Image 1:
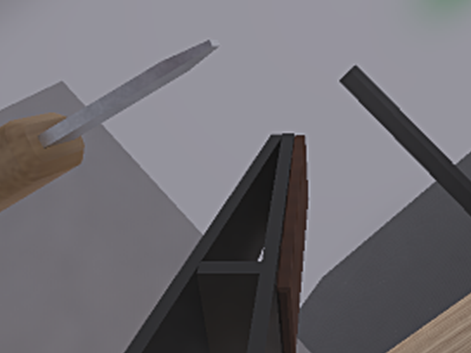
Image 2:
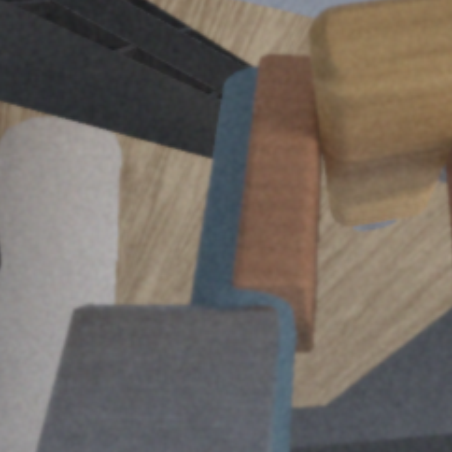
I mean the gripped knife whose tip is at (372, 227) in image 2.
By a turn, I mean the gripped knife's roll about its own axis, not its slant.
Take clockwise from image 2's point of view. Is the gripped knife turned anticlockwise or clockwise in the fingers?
anticlockwise
